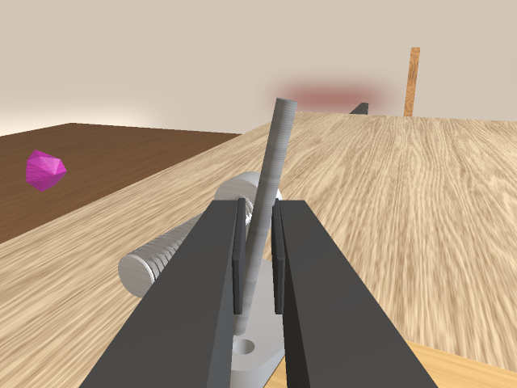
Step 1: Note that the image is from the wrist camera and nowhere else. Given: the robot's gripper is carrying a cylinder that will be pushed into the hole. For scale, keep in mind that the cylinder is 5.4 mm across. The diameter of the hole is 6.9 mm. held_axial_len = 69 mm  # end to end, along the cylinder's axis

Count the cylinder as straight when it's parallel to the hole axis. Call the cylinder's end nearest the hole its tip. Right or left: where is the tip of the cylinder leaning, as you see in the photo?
left
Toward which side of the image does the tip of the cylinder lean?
Left
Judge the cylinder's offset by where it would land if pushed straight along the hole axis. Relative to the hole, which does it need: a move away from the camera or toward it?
toward
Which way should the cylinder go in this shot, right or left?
It should go right.
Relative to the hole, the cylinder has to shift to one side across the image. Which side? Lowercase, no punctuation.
right
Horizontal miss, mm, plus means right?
-2.0 mm
